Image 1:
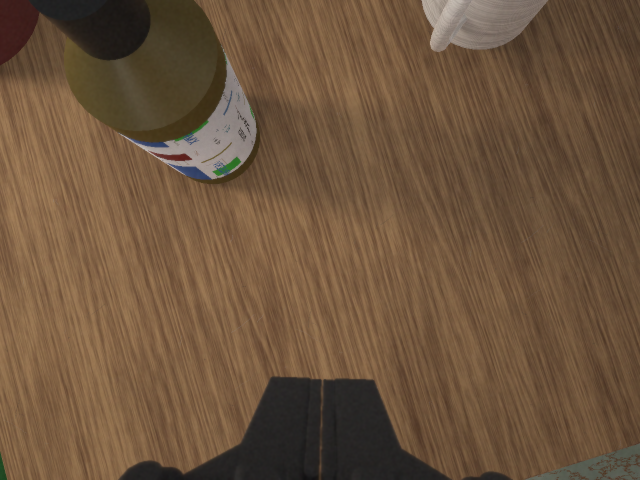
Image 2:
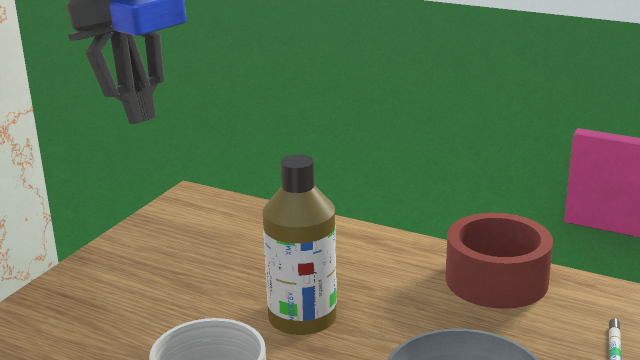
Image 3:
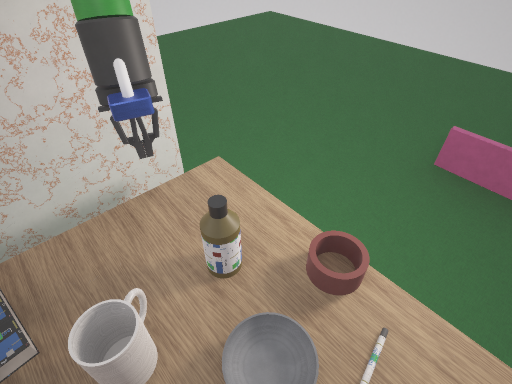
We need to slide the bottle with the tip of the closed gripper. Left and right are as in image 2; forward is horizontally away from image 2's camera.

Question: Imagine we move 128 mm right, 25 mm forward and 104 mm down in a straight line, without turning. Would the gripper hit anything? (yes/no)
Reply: no
